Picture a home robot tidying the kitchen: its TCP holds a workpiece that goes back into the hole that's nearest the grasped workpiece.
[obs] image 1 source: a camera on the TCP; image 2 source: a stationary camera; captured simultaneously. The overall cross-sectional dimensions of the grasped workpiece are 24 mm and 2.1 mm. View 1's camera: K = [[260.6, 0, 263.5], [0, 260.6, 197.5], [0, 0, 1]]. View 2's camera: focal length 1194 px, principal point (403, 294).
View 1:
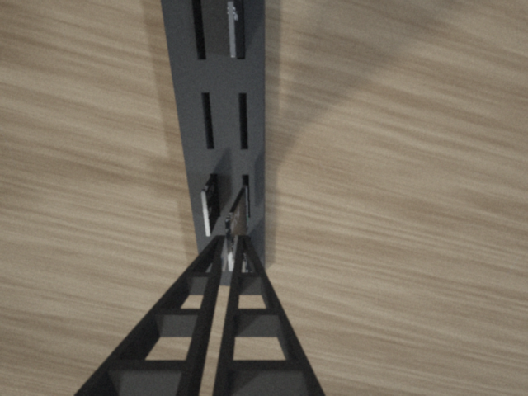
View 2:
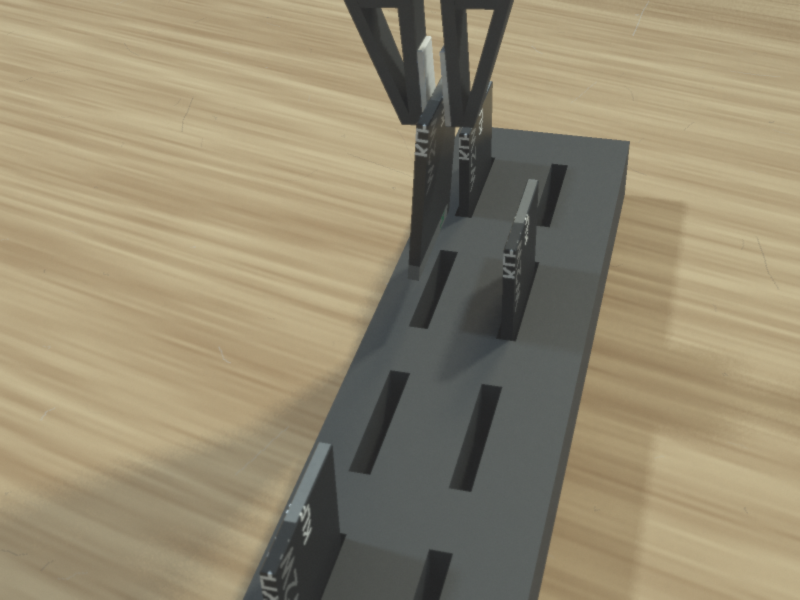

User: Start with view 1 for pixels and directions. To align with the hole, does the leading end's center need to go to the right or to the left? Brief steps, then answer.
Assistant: Leading end at (245, 207), hole at (246, 197)
Gap along the axis ≈ 9.6 mm
Pushed straight in, it lands at (248, 198)
Its miss has a component of 2.2 px to the right
Scale that way ≈ 1.91 px/mm
Offset = 2.2 / 1.91 = 1.2 mm
Answer: Left
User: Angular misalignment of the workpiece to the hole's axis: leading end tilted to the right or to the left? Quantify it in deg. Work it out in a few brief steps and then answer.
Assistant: Leading end at (245, 207)
30 mm back along its center line: (230, 244)
If it were straight, that would be at (236, 244)
The difference has a component of 5.3 px to the left
At about 2.56 px/mm, that's 5.3 / 2.56 = 2.1 mm
Its back end leans asin(2.1 / 30) = 4° that way, so its leading end points to the right
Answer: Right, 4 degrees
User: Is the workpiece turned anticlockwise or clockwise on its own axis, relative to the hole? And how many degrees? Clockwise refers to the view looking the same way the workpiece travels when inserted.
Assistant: 0 degrees
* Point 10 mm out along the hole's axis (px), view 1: (243, 206)
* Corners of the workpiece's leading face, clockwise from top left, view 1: (242, 184), (247, 185), (248, 227), (244, 227)
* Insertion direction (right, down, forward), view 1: [0.07, -0.46, 0.89]
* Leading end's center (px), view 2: (429, 244)
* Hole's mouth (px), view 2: (434, 287)
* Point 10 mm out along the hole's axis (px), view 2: (433, 244)
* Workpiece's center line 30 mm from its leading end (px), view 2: (438, 101)
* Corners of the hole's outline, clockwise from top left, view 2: (440, 249), (458, 251), (427, 329), (408, 326)
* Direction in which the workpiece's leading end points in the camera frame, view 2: [-0.04, 0.79, 0.61]
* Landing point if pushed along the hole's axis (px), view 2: (429, 285)
